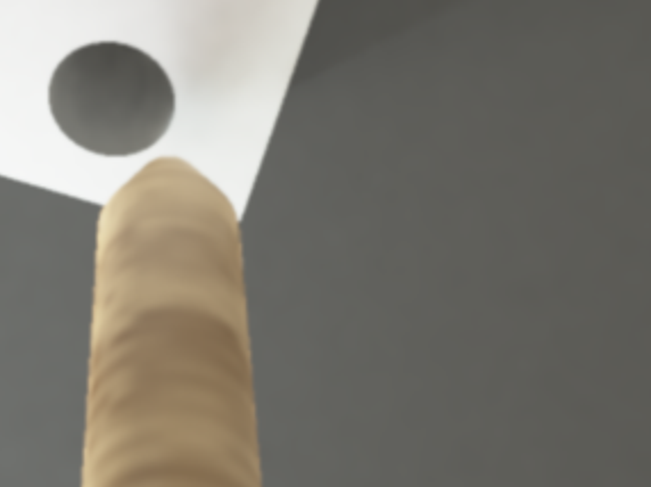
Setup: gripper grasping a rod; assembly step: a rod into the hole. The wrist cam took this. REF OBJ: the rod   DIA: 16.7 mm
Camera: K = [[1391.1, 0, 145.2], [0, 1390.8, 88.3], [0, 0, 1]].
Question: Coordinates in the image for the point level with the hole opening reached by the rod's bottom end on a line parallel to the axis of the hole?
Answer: (176, 143)
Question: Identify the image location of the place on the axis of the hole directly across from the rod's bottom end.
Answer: (99, 136)
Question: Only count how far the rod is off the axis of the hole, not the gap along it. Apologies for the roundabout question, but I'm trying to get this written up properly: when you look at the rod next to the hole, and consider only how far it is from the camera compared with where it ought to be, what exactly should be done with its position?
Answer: Move it closer to the camera
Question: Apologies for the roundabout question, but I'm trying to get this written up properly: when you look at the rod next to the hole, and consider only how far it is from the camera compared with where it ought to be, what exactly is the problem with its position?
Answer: It's too far from the camera
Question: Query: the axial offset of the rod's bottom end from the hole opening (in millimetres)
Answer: 10
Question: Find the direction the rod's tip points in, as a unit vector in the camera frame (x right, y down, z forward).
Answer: [0.01, -0.50, 0.86]
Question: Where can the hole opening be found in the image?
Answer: (111, 100)
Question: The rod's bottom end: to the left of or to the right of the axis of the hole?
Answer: right
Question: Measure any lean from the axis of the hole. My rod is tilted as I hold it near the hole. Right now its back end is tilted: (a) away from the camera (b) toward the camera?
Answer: a
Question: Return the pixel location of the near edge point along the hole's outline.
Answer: (125, 43)
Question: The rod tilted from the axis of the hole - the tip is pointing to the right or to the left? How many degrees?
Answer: 7 deg left
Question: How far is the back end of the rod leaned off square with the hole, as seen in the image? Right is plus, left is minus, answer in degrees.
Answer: 7°
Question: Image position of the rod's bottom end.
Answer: (168, 182)
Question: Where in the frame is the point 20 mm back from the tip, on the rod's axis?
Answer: (169, 281)
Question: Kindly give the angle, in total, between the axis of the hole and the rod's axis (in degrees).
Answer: 8
